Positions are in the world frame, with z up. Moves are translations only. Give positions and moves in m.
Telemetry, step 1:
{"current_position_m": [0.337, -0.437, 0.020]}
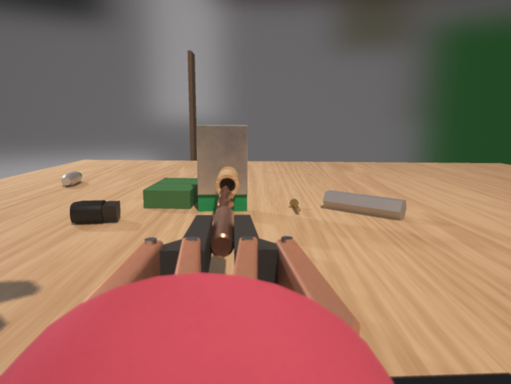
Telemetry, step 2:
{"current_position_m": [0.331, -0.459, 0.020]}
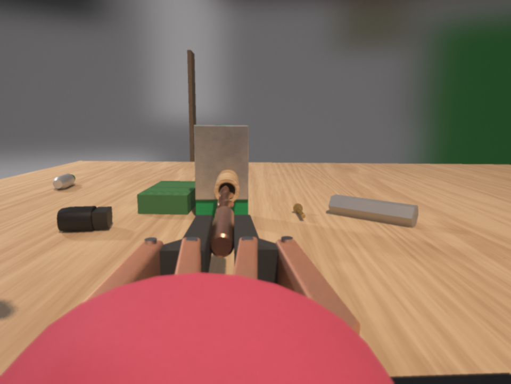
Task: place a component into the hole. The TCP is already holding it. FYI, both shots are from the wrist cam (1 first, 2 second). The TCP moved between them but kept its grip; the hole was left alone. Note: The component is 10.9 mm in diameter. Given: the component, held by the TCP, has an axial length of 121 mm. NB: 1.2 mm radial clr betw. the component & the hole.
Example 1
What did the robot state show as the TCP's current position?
[0.331, -0.459, 0.020]
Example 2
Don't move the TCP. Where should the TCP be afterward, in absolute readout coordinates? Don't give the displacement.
[0.331, -0.459, 0.020]
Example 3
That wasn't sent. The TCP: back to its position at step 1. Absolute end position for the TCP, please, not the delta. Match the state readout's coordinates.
[0.337, -0.437, 0.020]
